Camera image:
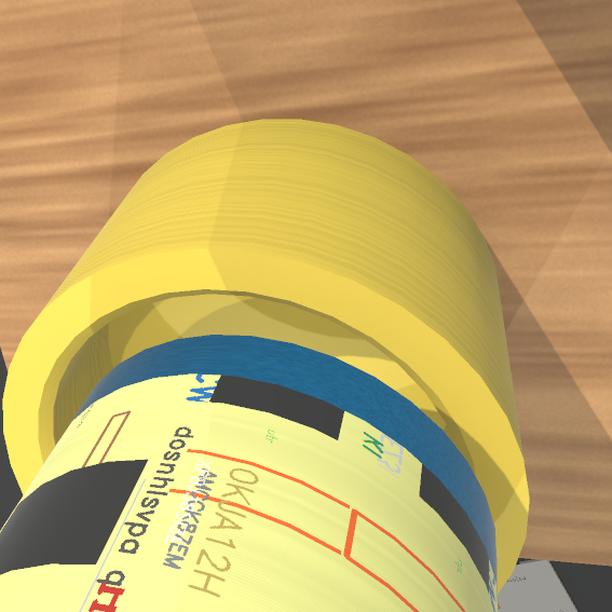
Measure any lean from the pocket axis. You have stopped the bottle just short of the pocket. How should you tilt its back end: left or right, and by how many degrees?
Right, 3°

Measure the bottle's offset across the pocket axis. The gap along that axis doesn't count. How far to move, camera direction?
2.9 mm away from the camera.

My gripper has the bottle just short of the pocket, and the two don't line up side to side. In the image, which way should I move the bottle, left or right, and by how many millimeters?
Left, 4.9 mm

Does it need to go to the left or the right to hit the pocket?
left

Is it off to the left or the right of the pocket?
right
